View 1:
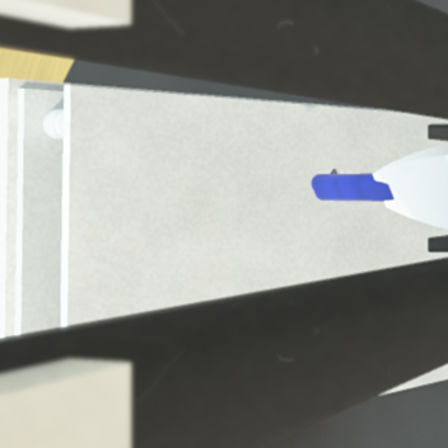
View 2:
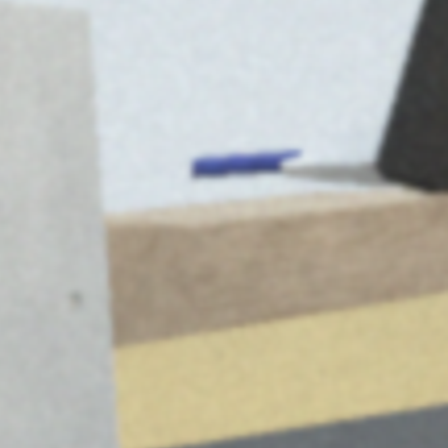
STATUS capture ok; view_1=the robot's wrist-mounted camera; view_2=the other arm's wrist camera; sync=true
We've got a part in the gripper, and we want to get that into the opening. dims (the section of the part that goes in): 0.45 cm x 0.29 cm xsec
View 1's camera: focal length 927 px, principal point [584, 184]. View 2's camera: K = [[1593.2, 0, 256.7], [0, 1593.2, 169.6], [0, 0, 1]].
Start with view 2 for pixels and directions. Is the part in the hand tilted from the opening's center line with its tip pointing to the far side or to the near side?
near side
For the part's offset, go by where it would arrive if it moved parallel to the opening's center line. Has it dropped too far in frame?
No
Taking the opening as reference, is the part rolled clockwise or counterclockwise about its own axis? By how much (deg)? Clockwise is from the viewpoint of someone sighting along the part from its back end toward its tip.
28.1 degrees counterclockwise
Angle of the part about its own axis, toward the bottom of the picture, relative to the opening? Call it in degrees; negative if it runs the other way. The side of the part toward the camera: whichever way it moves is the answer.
28.1
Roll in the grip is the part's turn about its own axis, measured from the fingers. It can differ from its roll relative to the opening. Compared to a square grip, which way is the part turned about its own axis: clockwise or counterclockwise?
counterclockwise
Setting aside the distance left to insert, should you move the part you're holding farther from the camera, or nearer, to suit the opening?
Farther
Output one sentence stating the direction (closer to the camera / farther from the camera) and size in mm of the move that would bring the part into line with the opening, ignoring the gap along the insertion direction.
Move it 2 mm farther from the camera.
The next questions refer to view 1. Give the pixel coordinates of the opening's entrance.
[336, 180]
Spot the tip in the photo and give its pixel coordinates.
[320, 187]
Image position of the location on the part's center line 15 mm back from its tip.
[382, 187]
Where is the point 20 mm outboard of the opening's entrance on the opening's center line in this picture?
[408, 184]
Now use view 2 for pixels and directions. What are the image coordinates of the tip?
[193, 168]
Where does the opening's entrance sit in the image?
[76, 302]
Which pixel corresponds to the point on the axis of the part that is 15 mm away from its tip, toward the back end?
[282, 161]
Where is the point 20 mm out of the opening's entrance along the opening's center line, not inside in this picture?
[188, 299]
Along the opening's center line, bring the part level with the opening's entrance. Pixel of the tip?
[66, 175]
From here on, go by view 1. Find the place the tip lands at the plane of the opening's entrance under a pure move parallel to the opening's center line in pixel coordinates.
[237, 182]
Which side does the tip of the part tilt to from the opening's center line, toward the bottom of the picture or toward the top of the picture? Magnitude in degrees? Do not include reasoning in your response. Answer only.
1.9 degrees down
